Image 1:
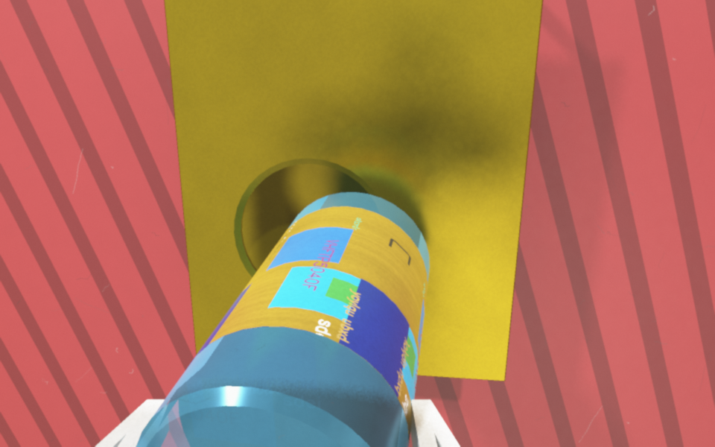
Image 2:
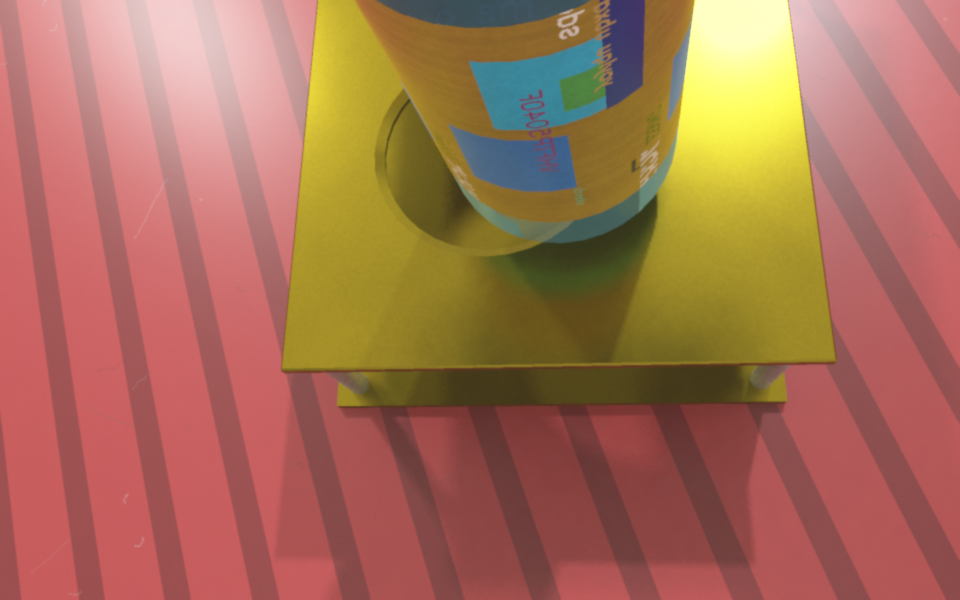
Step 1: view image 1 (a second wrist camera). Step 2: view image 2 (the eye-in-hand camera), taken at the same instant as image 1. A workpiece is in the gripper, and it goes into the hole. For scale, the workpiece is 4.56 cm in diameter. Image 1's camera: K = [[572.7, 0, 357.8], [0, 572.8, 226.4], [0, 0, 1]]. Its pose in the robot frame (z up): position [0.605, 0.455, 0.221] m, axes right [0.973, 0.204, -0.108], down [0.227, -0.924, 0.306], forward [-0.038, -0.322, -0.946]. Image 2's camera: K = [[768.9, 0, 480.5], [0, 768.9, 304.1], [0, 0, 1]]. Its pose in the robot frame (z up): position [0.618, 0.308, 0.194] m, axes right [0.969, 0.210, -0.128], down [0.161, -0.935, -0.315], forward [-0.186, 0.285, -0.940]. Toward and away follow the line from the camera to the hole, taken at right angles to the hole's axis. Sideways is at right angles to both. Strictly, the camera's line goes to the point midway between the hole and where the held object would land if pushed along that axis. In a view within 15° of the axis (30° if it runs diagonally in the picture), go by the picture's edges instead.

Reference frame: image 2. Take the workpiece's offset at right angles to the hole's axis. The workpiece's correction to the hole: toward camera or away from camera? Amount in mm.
Away from camera, 6 mm.
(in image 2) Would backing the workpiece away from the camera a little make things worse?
No
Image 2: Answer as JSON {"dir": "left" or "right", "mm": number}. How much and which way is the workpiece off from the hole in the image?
{"dir": "right", "mm": 15}
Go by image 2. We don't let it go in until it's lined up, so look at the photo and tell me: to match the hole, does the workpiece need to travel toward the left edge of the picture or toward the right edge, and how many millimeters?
Toward the left edge, 15 mm
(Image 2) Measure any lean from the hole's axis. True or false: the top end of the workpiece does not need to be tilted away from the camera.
False
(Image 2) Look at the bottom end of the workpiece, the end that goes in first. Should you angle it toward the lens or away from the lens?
toward
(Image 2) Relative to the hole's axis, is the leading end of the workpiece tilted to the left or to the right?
Right
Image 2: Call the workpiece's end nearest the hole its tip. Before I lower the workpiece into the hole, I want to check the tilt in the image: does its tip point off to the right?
Yes
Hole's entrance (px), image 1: (310, 236)
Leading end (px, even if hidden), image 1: (356, 259)
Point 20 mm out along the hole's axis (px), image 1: (298, 258)
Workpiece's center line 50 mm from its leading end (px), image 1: (319, 352)
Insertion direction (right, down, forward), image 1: [0.11, -0.31, 0.95]
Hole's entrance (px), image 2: (489, 146)
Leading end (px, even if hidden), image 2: (561, 139)
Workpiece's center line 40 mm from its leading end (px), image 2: (539, 26)
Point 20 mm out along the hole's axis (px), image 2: (477, 94)
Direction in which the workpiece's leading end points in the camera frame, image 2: [0.19, 0.23, 0.95]
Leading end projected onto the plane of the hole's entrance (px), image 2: (562, 159)
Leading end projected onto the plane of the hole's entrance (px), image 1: (359, 250)
